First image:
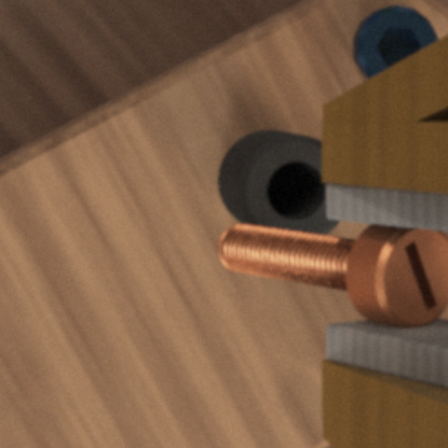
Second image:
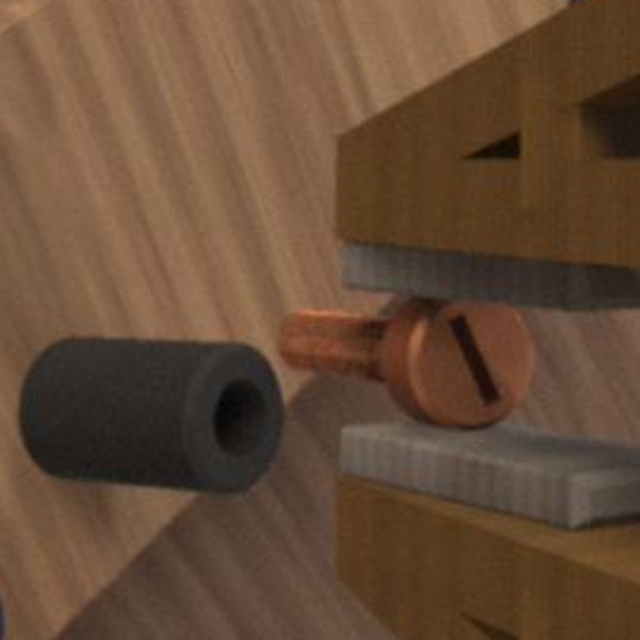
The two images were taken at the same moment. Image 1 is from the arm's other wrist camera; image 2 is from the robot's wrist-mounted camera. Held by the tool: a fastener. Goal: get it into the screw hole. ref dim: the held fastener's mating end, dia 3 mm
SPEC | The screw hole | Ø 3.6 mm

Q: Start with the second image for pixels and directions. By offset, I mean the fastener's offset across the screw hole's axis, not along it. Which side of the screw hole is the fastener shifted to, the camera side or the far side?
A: The far side, 3 mm.
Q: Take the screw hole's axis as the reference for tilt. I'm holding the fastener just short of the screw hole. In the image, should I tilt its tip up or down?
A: Down
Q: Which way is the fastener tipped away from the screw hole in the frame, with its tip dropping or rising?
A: rising
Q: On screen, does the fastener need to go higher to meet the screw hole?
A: No
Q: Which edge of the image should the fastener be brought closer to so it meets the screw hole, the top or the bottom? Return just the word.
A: bottom
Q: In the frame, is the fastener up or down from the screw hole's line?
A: It's up from the line in the frame.
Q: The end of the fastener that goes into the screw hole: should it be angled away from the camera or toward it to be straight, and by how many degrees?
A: Toward the camera, 26°
